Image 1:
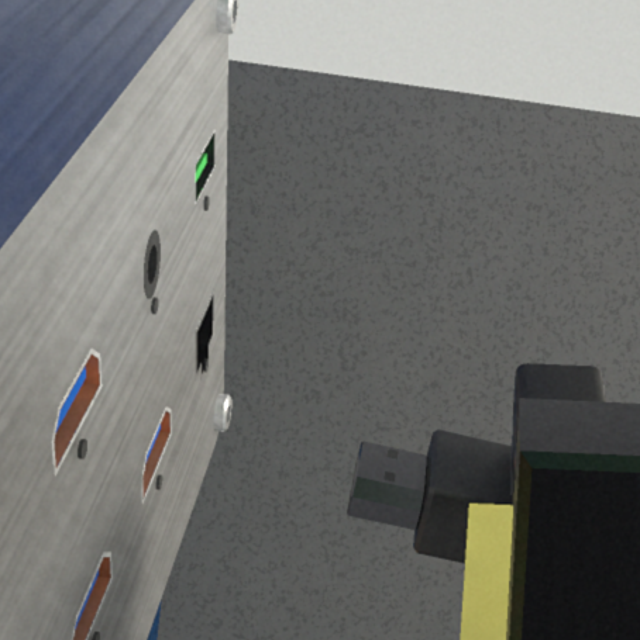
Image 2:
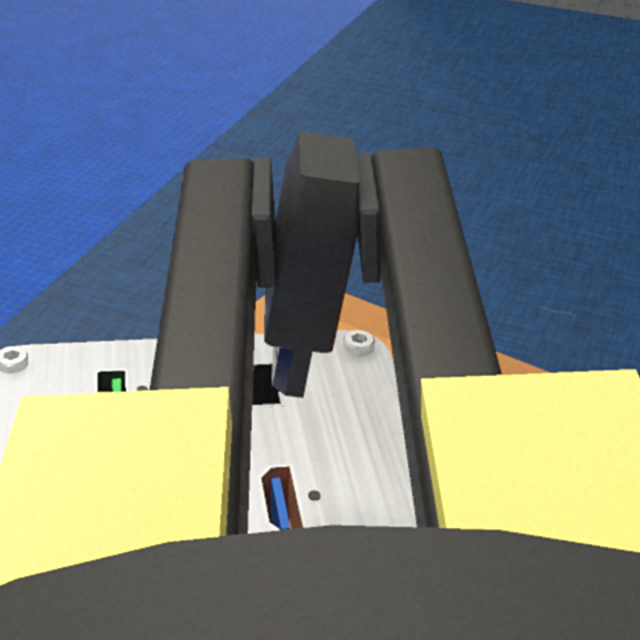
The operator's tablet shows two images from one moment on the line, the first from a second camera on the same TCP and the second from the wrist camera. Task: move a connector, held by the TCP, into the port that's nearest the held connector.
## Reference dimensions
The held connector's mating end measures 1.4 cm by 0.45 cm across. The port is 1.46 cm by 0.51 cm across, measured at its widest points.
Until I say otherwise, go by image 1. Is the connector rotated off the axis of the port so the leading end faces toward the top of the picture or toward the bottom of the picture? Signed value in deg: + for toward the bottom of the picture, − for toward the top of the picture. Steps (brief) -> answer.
Leading end at (354, 472)
10 mm back along its center line: (431, 489)
If it were straight, that would be at (432, 482)
The difference has a component of 7.7 px toward the bottom of the picture
At about 7.79 px/mm, that's 7.7 / 7.79 = 1.0 mm
Its back end leans asin(1.0 / 10) = 6° that way, so its leading end points toward the top of the picture
Answer: -6
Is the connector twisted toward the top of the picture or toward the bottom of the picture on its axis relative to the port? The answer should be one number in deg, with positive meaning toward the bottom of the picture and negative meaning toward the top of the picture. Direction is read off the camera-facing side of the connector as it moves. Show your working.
Across its leading end, its midline runs from (351, 487) to (358, 457)
Matched to the port, that would run from (351, 486) to (357, 459)
So it's rolled about 8° toward the top of the picture
Answer: -8
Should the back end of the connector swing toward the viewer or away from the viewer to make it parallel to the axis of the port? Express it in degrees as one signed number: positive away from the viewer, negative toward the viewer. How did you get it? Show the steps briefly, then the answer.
If it were straight, the connector would be seen about 88° from end-on
It's seen about 91° from end-on
Its back end leans 91 - 88 = 3° away from the viewer, so its leading end points toward the viewer
Answer: -3
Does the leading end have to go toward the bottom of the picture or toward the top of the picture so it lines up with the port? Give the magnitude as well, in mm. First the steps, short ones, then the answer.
Leading end at (354, 472), port at (156, 448)
Gap along the axis ≈ 25.1 mm
Pushed straight in, it lands at (156, 449)
Its miss has a component of 0.7 px toward the bottom of the picture
Scale that way ≈ 7.91 px/mm
Offset = 0.7 / 7.91 = 0.1 mm
Answer: 0.1 mm up
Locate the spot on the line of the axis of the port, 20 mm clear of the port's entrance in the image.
(315, 467)
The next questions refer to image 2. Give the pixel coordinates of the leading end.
(287, 368)
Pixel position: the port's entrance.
(280, 498)
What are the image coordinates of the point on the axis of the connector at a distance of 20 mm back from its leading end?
(309, 251)
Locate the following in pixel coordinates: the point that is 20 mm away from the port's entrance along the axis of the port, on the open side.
(285, 395)
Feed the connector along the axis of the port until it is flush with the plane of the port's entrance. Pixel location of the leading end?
(280, 499)
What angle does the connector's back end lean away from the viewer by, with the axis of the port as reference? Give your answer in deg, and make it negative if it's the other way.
1
